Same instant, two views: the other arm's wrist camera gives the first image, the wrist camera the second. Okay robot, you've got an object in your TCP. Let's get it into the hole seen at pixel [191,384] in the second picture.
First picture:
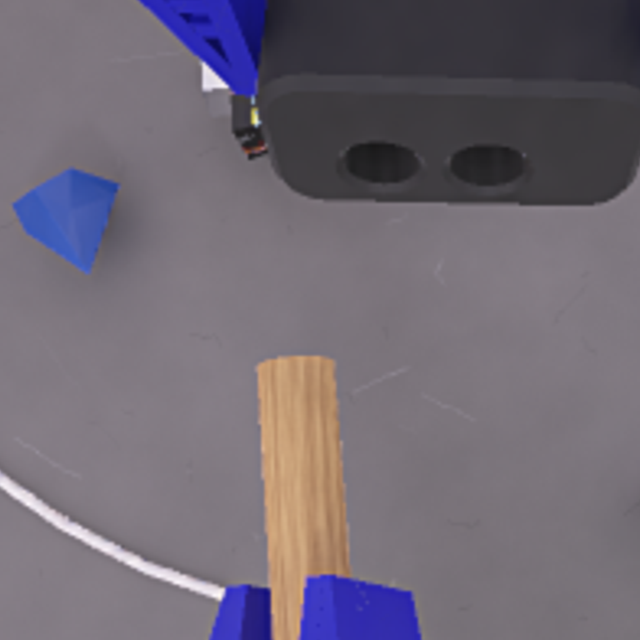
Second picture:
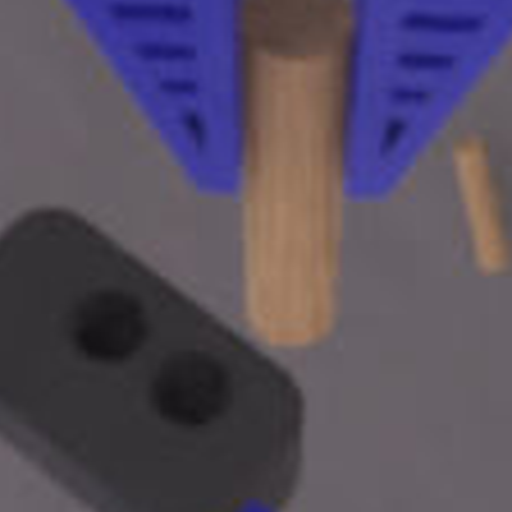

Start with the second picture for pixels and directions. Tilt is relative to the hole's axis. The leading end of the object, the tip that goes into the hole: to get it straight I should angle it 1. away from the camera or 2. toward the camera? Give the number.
1
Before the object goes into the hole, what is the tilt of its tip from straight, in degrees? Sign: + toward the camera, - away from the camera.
+11°
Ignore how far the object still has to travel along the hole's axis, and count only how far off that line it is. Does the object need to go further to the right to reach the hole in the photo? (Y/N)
N
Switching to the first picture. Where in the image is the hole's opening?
[381, 168]
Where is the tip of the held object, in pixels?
[295, 365]
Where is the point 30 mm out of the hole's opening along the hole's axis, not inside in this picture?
[371, 345]
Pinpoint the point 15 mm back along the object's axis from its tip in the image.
[302, 462]
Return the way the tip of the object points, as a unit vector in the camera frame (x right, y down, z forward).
[-0.11, -0.97, 0.23]
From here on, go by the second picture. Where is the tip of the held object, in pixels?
[291, 310]
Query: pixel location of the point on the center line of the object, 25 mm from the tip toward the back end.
[293, 186]
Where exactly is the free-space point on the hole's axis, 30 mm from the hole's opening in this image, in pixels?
[179, 304]
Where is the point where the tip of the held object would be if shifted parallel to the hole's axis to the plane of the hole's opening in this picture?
[288, 388]
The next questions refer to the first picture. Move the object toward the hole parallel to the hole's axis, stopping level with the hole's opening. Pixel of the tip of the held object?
[310, 197]
